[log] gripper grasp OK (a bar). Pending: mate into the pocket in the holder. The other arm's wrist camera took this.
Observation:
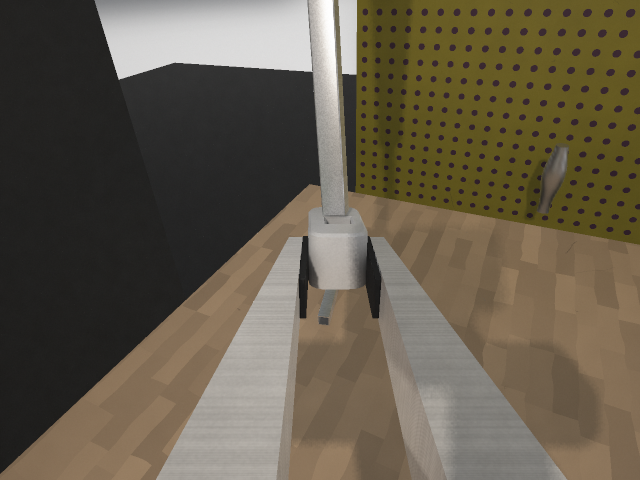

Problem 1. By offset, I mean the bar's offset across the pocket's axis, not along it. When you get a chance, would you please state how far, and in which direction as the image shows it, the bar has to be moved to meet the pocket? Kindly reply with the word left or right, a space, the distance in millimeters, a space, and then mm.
right 1.2 mm
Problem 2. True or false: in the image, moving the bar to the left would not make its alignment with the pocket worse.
False
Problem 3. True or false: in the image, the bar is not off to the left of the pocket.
False
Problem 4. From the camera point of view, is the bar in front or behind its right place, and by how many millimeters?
Behind, 5.6 mm
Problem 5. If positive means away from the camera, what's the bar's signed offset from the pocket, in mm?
+5.6 mm
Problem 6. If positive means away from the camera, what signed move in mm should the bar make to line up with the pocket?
-5.6 mm
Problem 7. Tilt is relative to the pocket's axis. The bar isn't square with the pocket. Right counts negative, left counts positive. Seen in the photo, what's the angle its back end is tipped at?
4°
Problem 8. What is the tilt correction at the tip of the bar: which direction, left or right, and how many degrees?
Left, 4°
